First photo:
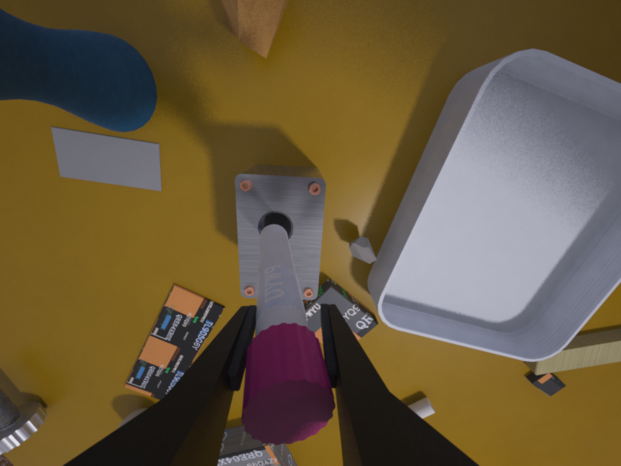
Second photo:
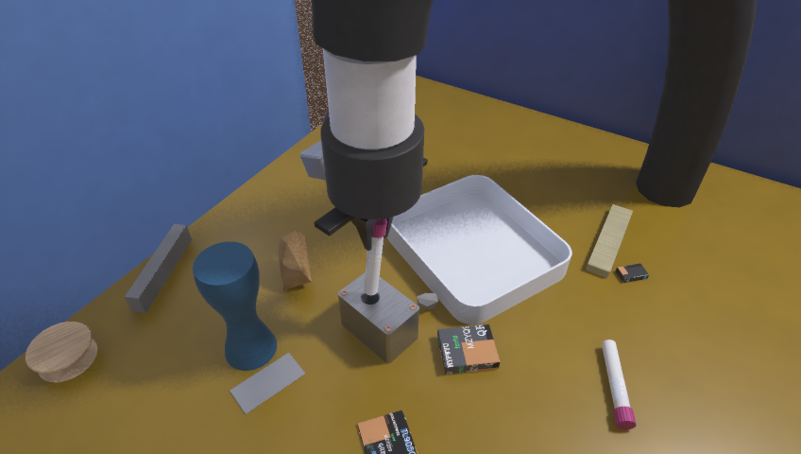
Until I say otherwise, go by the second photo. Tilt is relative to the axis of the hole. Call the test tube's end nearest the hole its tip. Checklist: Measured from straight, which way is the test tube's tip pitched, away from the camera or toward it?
The tip is pitched 6° toward the camera.
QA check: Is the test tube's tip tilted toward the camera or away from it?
The tip is tilted 6° toward the camera.
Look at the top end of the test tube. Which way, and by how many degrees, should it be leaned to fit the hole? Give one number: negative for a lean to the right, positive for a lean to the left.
+6°
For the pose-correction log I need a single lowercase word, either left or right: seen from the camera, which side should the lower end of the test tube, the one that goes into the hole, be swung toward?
right
